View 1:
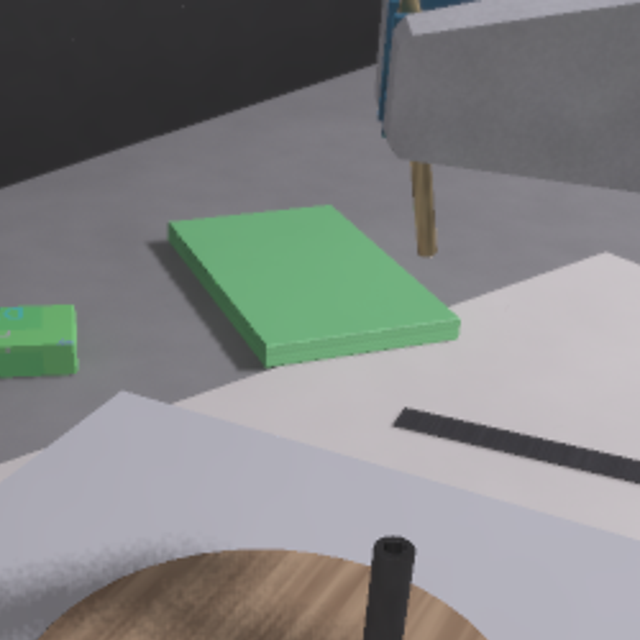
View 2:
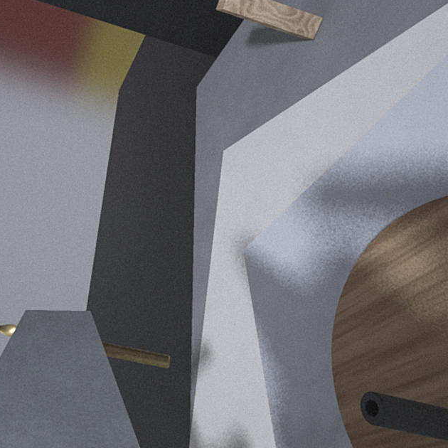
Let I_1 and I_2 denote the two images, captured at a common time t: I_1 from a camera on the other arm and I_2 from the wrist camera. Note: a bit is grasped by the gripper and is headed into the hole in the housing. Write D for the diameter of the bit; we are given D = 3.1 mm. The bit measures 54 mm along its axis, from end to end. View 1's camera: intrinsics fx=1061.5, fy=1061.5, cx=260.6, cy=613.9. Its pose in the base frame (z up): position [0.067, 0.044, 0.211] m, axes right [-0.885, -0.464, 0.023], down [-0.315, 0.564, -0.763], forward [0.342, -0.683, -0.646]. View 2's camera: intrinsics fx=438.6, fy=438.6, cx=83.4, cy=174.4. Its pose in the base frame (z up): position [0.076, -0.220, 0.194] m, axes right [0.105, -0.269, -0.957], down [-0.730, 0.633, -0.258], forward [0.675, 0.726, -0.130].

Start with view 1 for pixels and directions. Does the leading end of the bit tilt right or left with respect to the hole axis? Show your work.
Leading end at (427, 253)
10 mm back along its center line: (423, 195)
If it were straight, that would be at (435, 188)
The difference has a component of 11.5 px left
At about 6.64 px/mm, that's 11.5 / 6.64 = 1.7 mm
Its tail end leans asin(1.7 / 10) = 10° that way, so its leading end points right
Answer: right
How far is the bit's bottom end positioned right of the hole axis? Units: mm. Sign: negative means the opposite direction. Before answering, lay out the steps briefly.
Leading end at (427, 253), hole at (394, 547)
Gap along the axis ≈ 57.9 mm
Pushed straight in, it lands at (390, 547)
Its miss has a component of 4.3 px left
Scale that way ≈ 5.2 px/mm
Offset = 4.3 / 5.2 = 0.8 mm
Answer: -0.8
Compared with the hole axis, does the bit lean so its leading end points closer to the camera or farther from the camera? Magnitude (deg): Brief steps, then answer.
If it were straight, the bit would be seen about 69° from end-on
It's seen about 56° from end-on
Its tail end leans 69 - 56 = 13° closer to the camera, so its leading end points farther from the camera
Answer: 13 deg farther
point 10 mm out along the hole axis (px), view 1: (400, 504)
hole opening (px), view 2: (371, 407)
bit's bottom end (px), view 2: (169, 362)
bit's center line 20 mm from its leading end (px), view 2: (91, 346)
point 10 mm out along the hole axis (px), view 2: (338, 400)
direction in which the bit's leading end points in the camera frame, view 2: [0.98, 0.14, -0.14]
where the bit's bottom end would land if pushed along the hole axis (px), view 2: (369, 405)
